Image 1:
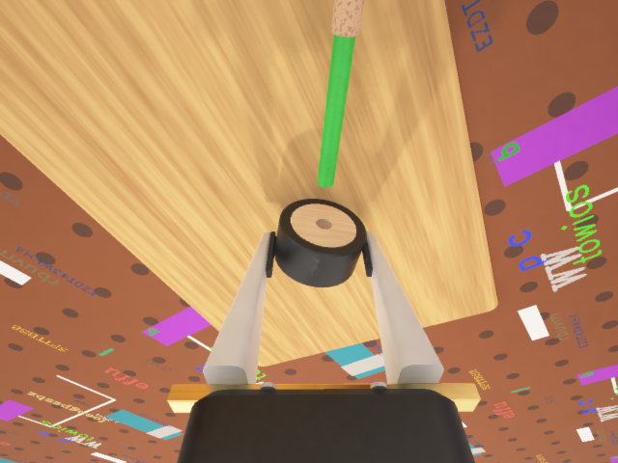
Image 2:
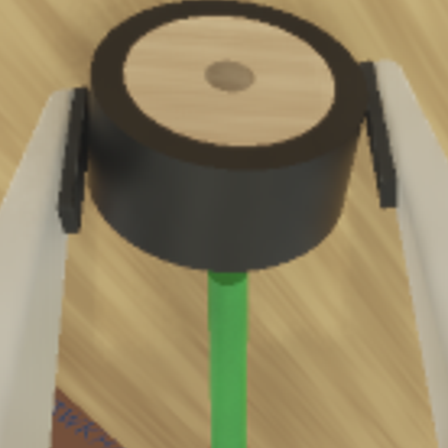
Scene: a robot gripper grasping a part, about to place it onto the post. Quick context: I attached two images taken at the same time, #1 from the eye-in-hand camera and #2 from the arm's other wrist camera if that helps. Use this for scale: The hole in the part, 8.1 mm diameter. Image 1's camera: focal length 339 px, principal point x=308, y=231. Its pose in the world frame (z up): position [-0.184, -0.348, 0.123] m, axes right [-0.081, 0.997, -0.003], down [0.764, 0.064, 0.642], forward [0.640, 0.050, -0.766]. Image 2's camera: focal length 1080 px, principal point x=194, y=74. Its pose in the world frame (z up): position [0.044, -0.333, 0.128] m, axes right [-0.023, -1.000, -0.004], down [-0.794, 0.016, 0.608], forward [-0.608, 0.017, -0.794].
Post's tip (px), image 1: x=325, y=182
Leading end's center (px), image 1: x=323, y=223
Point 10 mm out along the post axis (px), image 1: x=323, y=201
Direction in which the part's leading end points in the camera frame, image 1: [0.19, -0.75, -0.63]
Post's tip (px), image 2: x=227, y=270
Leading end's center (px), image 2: x=216, y=178
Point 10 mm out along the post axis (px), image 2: x=227, y=231
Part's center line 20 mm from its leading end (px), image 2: x=228, y=85
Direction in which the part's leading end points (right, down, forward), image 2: [-0.08, 0.79, 0.60]
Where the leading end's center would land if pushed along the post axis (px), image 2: x=217, y=271
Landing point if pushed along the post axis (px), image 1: x=329, y=183

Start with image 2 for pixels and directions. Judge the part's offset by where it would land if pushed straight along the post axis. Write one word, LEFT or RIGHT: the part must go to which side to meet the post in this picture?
RIGHT

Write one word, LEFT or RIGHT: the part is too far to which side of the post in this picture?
LEFT

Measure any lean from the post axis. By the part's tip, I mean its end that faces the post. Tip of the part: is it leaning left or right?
Left.

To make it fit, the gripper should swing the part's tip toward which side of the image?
Right

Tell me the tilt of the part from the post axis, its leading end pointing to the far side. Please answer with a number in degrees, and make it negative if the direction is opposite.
0

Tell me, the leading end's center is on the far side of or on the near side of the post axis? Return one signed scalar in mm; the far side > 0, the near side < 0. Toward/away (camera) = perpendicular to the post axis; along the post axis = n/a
-0.4
